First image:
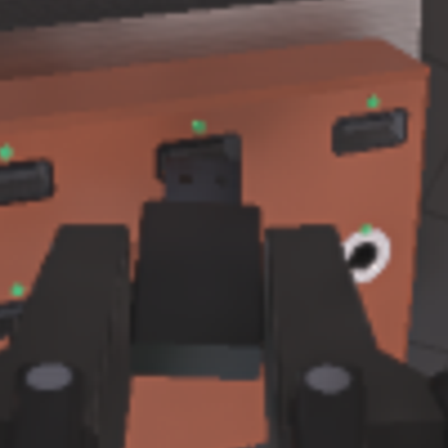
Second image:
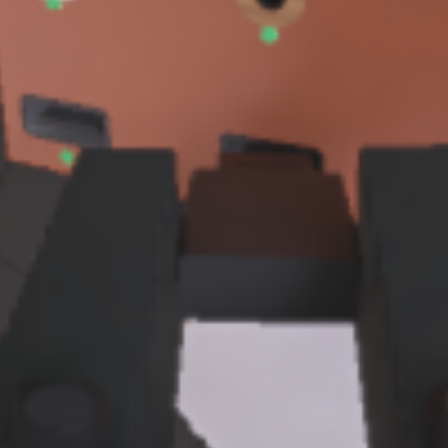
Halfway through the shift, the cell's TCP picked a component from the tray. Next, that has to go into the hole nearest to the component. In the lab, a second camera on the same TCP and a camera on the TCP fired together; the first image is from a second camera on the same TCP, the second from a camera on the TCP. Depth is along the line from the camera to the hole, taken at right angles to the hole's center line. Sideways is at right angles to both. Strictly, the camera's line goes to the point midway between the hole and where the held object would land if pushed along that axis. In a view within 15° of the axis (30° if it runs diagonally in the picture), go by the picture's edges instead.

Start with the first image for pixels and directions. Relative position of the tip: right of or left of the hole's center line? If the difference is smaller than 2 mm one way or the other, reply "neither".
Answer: neither
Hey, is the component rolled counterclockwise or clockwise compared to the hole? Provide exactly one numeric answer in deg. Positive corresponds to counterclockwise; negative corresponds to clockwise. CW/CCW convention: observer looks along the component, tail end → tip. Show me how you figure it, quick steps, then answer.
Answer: Across its tip, its midline runs from [165, 166] to [241, 169]
Matched to the hole, that would run from [165, 166] to [241, 169]
So it's rolled about 0°
Answer: 0
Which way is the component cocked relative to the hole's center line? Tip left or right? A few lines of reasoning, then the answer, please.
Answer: Tip at [203, 168]
30 mm back along its center line: [197, 305]
If it were straight, that would be at [276, 254]
The difference has a component of 94.5 px left
At about 7.35 px/mm, that's 94.5 / 7.35 = 12.9 mm
Its tail end leans asin(12.9 / 30) = 25° that way, so its tip points right
Answer: Right
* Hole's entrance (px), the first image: [198, 157]
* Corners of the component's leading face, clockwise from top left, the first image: [165, 155], [242, 158], [240, 180], [165, 177]
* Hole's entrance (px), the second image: [270, 163]
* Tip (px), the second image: [264, 168]
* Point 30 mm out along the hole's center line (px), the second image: [177, 295]
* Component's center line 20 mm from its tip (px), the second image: [266, 220]
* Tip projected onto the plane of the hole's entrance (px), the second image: [271, 158]
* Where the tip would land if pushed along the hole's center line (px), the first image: [198, 161]
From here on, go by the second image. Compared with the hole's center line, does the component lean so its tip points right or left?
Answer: Left
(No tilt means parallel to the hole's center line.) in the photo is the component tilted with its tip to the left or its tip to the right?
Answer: left
